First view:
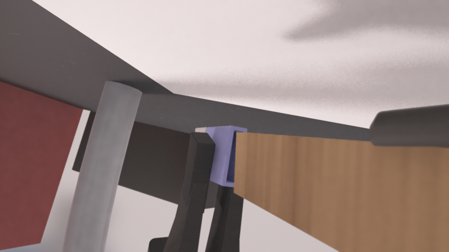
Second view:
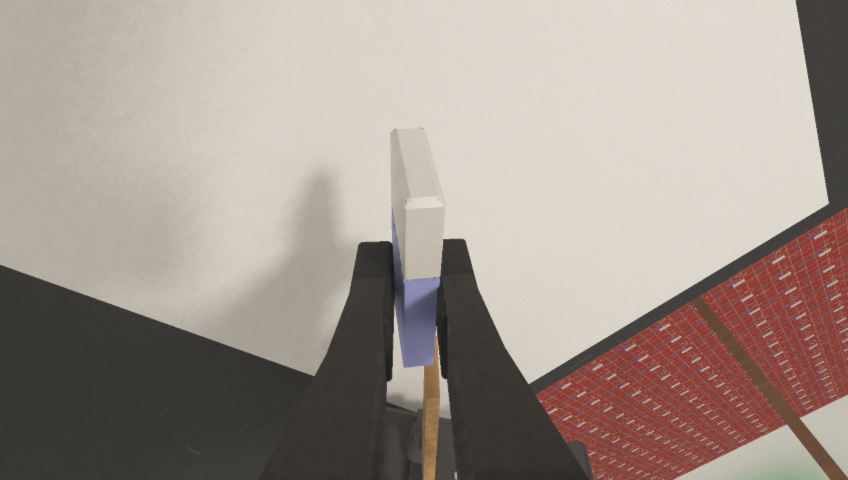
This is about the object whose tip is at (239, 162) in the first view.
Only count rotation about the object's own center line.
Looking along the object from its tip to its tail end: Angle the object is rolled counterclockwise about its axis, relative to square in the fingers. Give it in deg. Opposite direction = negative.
9

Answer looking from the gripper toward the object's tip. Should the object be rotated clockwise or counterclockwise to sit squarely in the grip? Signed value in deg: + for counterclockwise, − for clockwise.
9

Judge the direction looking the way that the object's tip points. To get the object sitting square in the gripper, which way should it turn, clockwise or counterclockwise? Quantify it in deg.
counterclockwise, 9°
